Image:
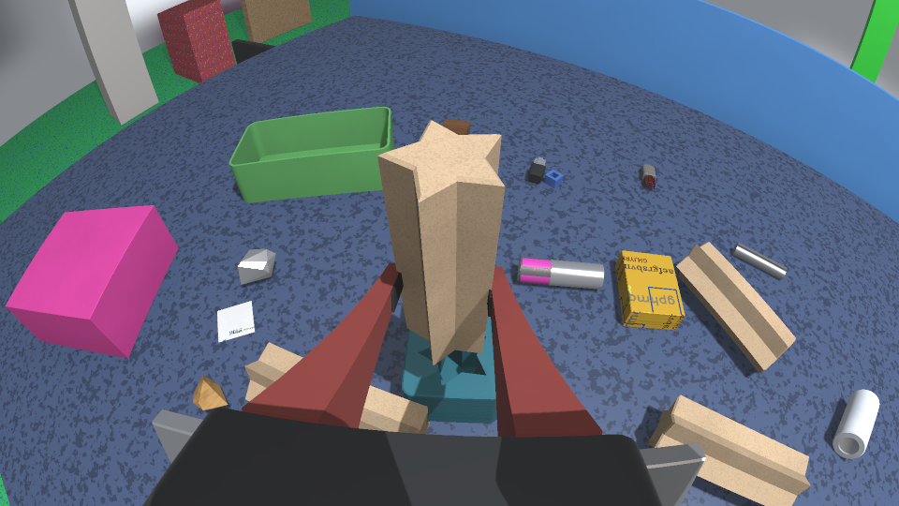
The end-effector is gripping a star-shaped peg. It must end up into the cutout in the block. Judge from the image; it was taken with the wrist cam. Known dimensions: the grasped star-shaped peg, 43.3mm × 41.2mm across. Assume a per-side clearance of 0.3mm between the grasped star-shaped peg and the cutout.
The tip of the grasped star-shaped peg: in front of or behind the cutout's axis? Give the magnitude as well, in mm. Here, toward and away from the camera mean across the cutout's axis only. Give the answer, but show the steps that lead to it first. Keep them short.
Tip at (448, 331), cutout at (455, 354)
Gap along the axis ≈ 31.8 mm
Pushed straight in, it lands at (449, 358)
Its miss has a component of 4.0 px toward the viewer
Scale that way ≈ 1.43 px/mm
Offset = 4.0 / 1.43 = 2.8 mm
Final answer: In front, 2.8 mm
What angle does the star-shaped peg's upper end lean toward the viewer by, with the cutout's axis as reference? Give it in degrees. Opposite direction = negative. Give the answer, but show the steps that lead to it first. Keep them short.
Tip at (448, 331)
50 mm back along its center line: (448, 278)
If it were straight, that would be at (448, 272)
The difference has a component of 6.0 px toward the viewer
At about 1.72 px/mm, that's 6.0 / 1.72 = 3.5 mm
Its upper end leans asin(3.5 / 50) = 4° that way, so its tip points away from the viewer
Final answer: 4
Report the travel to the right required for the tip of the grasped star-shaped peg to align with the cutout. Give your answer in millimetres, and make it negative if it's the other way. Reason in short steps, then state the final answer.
Tip at (448, 331), cutout at (455, 354)
Gap along the axis ≈ 31.8 mm
Pushed straight in, it lands at (449, 358)
Its miss has a component of 6.7 px to the left
Scale that way ≈ 1.64 px/mm
Offset = 6.7 / 1.64 = 4.1 mm
Final answer: 4.1
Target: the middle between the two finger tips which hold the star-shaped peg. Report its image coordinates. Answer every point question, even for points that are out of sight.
(445, 272)
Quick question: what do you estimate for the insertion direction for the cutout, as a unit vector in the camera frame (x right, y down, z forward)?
[0.00, 0.67, 0.74]
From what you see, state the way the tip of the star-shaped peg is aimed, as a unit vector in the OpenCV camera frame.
[0.00, 0.62, 0.78]
